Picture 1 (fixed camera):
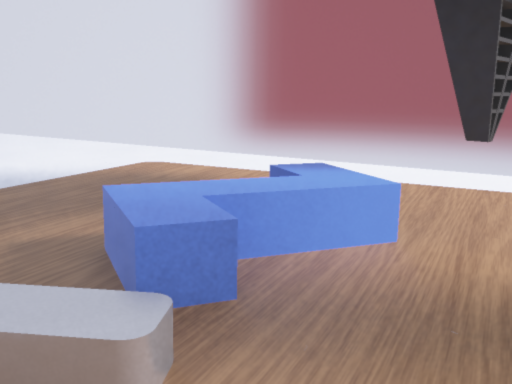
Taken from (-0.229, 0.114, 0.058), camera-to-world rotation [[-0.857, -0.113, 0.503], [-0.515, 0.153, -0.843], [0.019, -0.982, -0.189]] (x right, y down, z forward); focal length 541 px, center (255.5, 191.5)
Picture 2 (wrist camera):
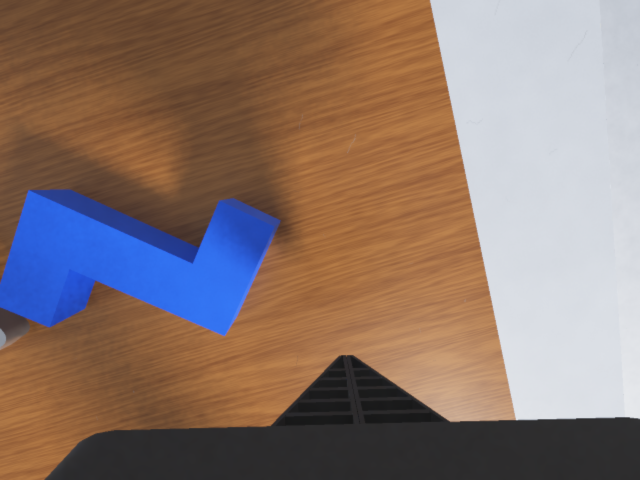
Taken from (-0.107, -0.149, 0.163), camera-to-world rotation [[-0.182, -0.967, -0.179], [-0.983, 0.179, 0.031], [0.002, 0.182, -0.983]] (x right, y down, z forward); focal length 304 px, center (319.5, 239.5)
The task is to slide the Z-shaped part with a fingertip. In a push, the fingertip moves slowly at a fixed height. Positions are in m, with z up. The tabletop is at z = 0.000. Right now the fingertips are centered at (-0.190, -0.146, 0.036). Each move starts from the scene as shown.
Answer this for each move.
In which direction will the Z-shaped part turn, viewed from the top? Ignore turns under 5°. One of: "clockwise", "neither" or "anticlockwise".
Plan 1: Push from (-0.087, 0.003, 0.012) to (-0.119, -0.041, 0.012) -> neither
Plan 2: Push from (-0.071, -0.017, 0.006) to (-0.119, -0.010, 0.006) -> anticlockwise
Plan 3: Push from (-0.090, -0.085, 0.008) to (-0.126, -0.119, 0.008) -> clockwise
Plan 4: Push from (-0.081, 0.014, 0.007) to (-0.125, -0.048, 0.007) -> neither
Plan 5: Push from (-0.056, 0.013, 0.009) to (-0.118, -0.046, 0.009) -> neither
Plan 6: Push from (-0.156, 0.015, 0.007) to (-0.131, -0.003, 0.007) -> clockwise
